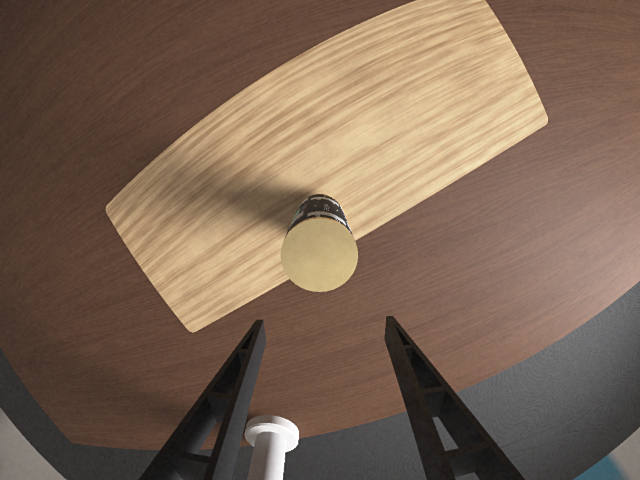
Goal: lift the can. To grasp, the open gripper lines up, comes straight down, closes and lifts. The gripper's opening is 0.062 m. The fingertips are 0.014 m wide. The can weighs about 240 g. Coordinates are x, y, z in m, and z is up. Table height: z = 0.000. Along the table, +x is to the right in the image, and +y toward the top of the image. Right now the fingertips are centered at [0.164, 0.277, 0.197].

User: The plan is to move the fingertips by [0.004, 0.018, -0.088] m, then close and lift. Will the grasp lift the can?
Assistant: No.
